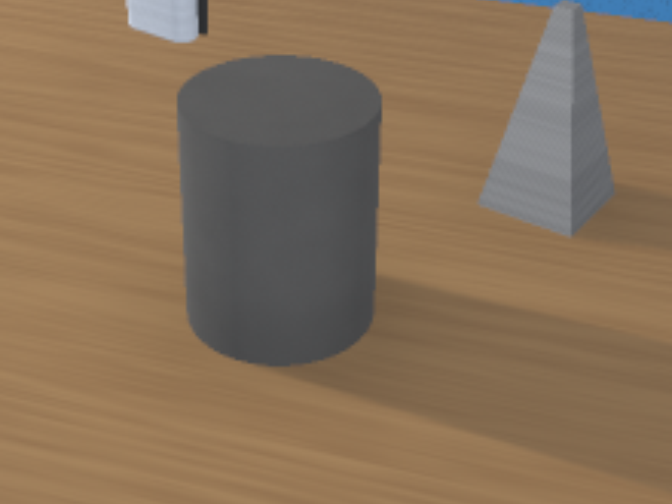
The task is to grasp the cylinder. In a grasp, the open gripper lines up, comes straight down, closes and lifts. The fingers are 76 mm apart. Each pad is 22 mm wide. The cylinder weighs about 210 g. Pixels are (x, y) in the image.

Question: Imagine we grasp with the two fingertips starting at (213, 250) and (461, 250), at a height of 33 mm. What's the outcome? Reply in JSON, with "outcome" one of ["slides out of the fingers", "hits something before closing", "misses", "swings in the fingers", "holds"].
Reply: {"outcome": "hits something before closing"}
